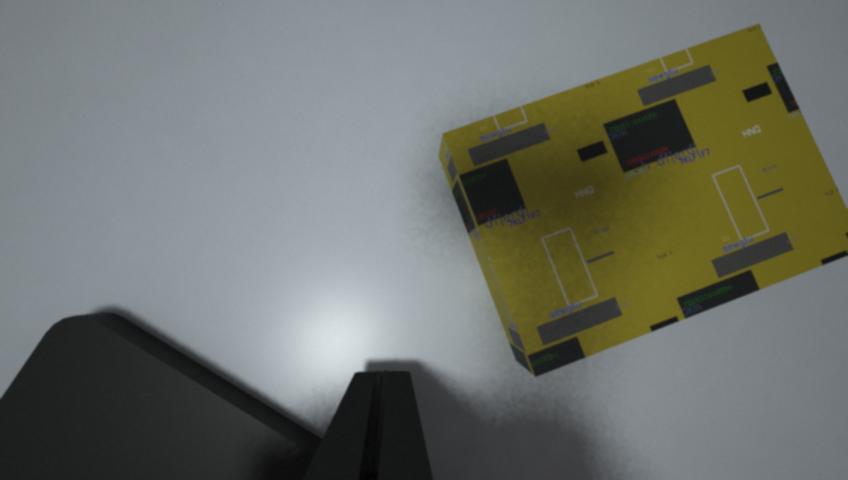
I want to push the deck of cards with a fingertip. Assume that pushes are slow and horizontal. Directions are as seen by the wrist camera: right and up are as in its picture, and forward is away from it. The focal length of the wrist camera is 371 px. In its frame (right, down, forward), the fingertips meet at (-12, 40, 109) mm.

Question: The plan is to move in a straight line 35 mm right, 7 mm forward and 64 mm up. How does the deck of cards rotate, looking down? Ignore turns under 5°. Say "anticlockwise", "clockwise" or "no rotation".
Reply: clockwise
